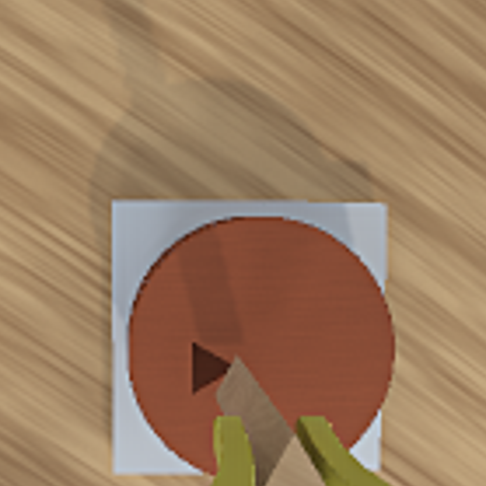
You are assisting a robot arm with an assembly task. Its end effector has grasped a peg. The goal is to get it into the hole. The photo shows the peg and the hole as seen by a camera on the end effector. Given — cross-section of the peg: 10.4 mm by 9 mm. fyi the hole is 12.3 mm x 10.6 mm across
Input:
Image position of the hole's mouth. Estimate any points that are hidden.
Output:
(207, 367)
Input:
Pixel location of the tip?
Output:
(237, 381)
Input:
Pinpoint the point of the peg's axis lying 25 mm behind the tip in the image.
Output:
(250, 401)
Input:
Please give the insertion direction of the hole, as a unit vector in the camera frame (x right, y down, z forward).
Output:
[0.00, -0.20, 0.98]
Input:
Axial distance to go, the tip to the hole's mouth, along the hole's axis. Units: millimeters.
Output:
Hard to tell when looking along the axis: about 0 to 25 mm. A look from the side would settle it.
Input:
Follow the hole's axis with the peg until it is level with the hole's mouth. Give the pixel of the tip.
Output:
(233, 374)
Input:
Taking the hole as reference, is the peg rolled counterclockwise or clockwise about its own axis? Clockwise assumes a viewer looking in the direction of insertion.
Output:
Clockwise
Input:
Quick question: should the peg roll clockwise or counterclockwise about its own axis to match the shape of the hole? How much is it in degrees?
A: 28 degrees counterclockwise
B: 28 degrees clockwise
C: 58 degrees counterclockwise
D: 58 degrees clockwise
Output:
A
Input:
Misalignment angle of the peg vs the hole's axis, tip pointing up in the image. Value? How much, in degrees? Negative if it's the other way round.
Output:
0
